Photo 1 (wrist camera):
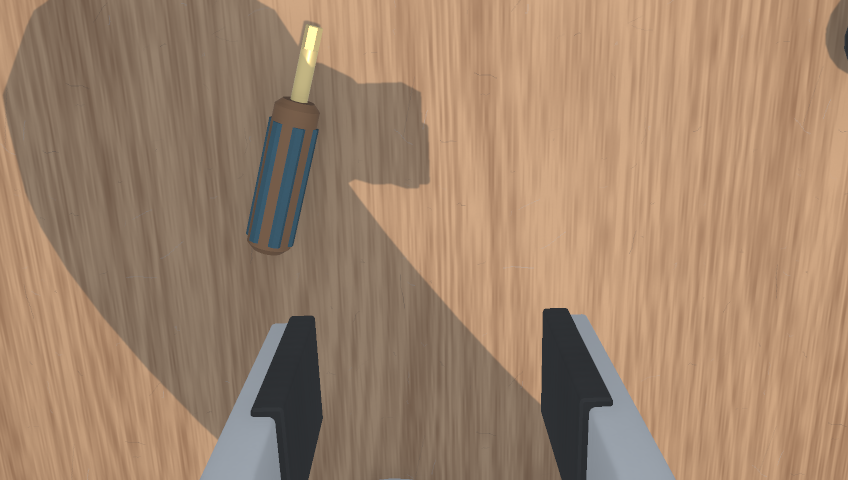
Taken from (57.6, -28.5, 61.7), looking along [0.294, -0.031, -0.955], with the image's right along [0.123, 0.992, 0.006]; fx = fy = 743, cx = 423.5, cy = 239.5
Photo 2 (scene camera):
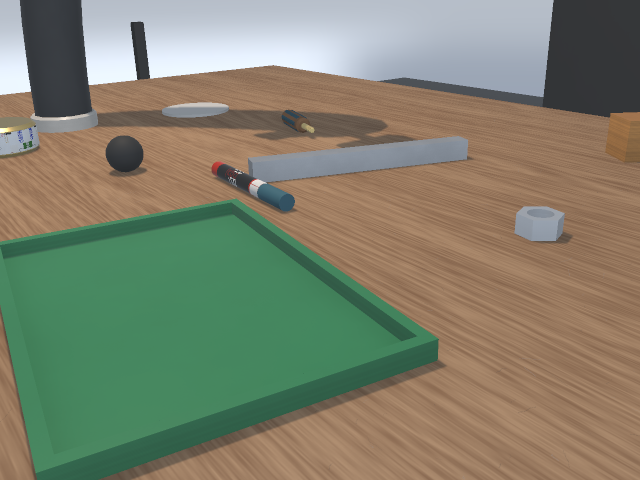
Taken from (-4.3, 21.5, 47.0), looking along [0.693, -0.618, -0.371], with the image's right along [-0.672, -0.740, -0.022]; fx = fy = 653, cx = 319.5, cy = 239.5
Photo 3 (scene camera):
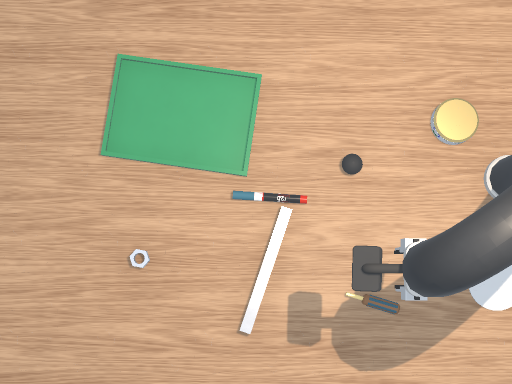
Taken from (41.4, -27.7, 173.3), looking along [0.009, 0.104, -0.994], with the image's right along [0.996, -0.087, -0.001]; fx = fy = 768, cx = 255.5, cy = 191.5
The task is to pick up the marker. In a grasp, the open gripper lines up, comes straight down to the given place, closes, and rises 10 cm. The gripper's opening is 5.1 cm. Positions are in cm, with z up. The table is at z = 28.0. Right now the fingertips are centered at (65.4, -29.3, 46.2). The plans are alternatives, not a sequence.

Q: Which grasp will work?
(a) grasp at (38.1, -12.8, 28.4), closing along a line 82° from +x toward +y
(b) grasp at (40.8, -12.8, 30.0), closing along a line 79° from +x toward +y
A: (a)

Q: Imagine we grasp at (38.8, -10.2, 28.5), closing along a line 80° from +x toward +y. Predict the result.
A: A finger hits the marker on the way in.

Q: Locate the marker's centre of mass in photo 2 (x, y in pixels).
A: (249, 184)
